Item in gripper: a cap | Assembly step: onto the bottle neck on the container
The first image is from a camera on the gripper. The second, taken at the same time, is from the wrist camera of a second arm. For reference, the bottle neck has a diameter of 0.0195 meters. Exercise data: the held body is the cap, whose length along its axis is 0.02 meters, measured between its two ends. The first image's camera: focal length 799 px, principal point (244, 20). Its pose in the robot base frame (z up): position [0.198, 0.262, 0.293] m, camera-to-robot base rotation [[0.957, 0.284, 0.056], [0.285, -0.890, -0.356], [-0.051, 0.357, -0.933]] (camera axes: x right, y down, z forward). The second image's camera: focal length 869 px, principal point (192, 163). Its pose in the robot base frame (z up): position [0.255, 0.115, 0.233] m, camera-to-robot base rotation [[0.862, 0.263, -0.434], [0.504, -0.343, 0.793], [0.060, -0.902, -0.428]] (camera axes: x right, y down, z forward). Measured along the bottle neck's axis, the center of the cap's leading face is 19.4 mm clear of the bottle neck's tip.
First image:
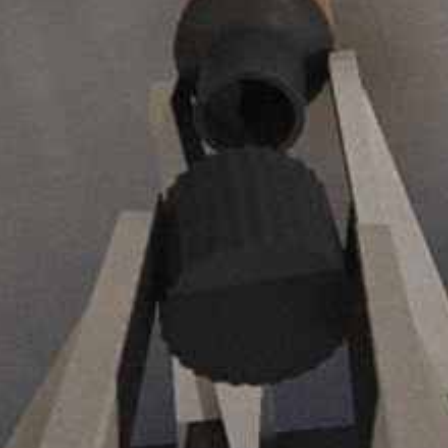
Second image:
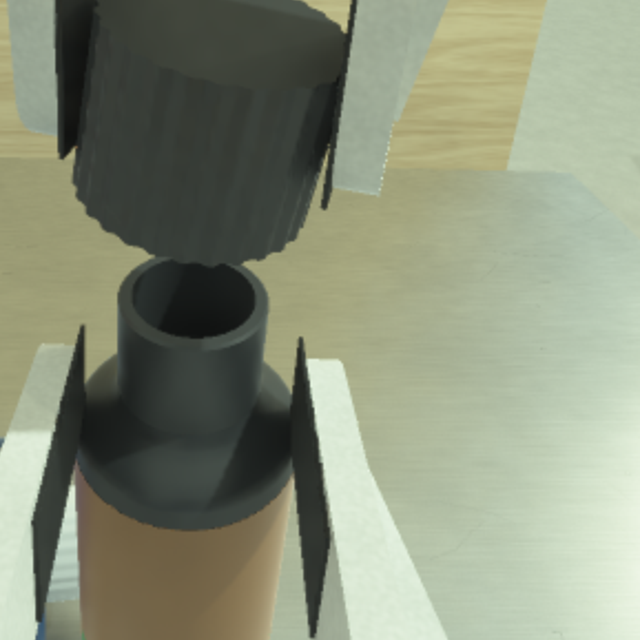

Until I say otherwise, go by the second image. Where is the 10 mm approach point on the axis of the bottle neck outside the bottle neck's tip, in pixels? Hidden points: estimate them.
(197, 231)

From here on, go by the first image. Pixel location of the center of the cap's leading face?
(244, 216)

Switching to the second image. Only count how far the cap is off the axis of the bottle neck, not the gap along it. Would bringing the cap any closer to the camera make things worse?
Yes

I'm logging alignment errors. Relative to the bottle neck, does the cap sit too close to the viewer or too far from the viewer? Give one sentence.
It sits too close to the viewer.

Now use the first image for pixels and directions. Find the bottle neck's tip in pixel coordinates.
(249, 118)

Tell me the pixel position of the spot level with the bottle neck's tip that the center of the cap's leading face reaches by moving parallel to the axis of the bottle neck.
(249, 142)

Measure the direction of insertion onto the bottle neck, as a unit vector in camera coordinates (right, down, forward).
[0.04, -0.45, 0.89]

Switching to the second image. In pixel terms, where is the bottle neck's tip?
(193, 295)

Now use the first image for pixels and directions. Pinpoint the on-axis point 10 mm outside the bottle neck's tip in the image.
(246, 152)

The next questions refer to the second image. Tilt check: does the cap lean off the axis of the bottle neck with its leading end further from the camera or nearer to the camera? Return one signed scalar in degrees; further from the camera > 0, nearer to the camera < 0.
1.5

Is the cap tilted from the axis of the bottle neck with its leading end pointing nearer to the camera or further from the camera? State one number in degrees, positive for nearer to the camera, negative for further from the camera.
-1.5

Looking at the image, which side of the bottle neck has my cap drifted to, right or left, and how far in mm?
Left, 1.1 mm

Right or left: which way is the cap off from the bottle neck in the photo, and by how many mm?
Left, 1.1 mm

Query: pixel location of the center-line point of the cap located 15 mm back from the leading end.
(216, 70)

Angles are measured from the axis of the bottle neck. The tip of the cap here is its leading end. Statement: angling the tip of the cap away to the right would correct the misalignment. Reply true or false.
true

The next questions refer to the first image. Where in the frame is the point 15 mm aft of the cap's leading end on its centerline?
(255, 288)

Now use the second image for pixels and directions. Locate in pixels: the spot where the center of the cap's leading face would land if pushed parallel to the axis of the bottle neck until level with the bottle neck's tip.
(184, 320)

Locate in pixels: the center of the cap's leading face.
(190, 188)
